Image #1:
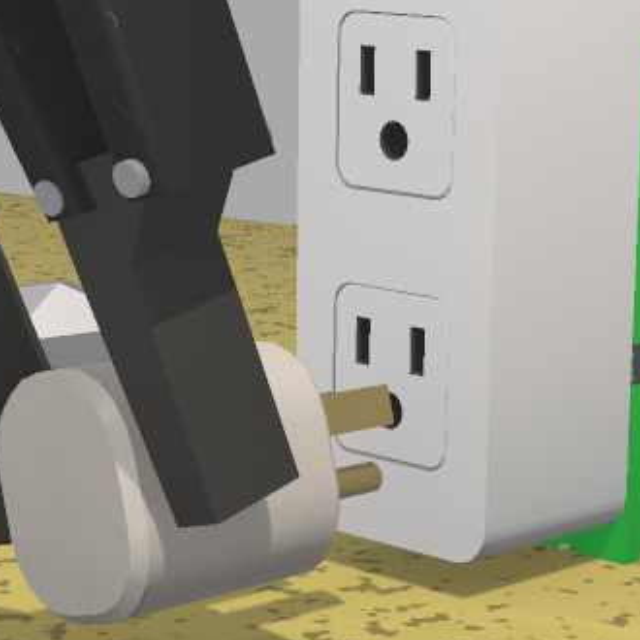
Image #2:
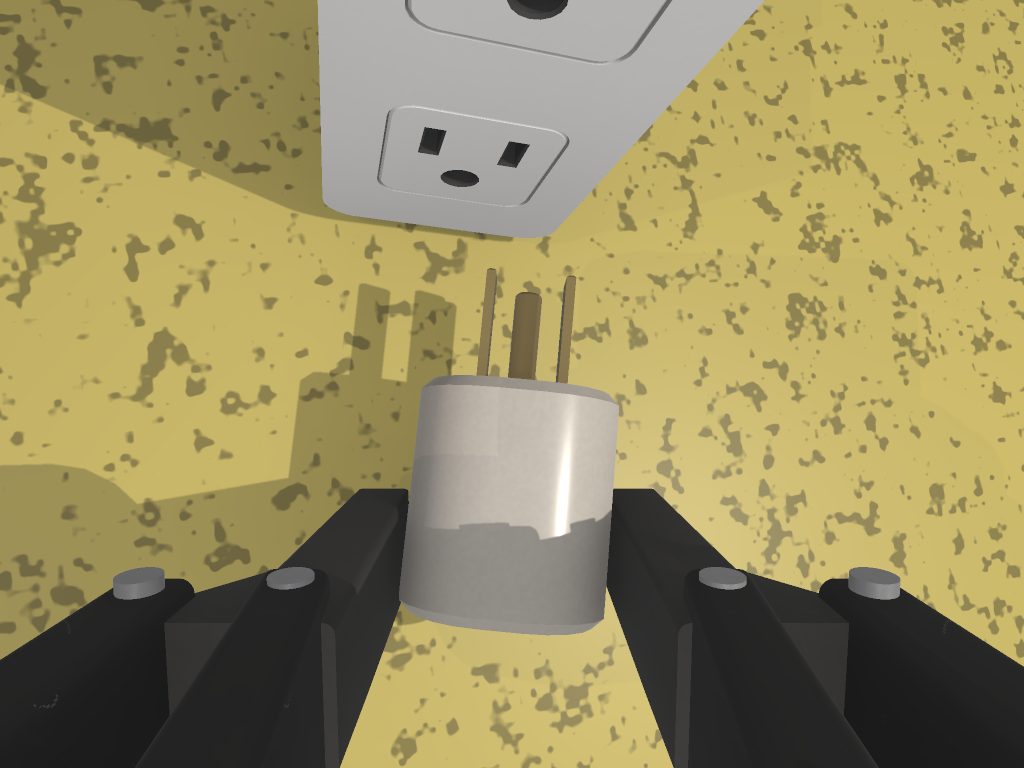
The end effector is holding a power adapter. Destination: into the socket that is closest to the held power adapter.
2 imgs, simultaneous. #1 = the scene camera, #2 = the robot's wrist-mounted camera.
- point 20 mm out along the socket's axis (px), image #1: [296, 390]
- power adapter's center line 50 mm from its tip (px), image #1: [85, 495]
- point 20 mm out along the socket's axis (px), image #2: [459, 283]

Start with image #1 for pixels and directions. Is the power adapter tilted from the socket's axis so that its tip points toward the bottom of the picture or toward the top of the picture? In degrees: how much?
up, 1°

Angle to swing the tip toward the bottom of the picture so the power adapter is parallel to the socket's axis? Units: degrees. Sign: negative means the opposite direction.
1
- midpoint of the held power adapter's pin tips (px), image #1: [368, 439]
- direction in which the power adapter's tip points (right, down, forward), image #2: [0.09, -0.99, 0.13]

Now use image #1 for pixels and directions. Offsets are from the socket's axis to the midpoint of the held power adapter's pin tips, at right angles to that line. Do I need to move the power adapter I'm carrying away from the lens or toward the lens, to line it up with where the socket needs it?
I need to move it away from the lens.
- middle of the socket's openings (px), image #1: [389, 376]
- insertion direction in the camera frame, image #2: [0.04, -0.99, 0.14]

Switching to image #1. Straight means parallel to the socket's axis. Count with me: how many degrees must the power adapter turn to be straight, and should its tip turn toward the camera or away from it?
3 degrees, away from the camera.

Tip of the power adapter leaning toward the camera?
Yes
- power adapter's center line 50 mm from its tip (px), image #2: [502, 586]
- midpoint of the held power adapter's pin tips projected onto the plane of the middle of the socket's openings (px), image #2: [533, 190]
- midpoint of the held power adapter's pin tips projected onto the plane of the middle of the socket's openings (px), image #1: [445, 425]

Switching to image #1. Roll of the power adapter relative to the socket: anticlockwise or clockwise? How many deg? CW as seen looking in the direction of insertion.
anticlockwise, 14°
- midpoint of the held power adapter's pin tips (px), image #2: [530, 285]
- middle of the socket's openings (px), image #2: [466, 163]
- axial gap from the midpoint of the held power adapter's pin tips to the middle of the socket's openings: 17.0 mm

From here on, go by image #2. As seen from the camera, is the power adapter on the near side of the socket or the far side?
far

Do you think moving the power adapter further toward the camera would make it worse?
No
